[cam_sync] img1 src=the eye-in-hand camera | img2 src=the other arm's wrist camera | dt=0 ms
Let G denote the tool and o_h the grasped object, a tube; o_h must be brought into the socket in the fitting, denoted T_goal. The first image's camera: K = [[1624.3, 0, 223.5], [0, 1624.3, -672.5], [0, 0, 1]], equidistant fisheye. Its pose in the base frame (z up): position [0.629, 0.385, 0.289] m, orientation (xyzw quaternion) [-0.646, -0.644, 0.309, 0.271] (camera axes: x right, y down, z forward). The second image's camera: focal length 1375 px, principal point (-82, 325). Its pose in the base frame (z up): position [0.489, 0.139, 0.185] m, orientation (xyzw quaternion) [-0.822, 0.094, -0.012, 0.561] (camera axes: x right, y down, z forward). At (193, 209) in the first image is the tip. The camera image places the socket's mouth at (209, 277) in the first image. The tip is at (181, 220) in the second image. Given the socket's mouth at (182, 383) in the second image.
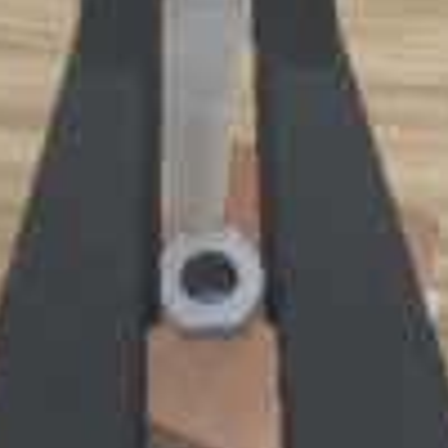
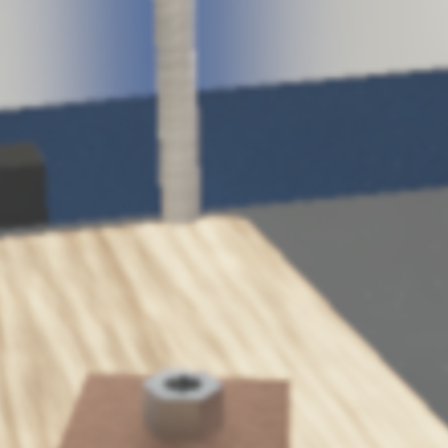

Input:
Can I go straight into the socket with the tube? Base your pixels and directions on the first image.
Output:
Not yet. Tilt the tube's upper end 5 degrees to the left, pivoting on its tip. Then guide it straight in.
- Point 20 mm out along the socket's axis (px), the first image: (199, 236)
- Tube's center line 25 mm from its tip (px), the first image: (197, 138)
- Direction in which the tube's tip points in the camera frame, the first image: [-0.03, 0.74, 0.67]
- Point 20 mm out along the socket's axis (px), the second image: (181, 286)
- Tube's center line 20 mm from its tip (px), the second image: (177, 112)
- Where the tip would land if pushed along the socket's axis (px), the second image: (184, 383)
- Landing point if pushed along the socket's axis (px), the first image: (210, 280)
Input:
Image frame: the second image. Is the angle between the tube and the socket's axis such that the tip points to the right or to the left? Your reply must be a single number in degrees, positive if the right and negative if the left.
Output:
1
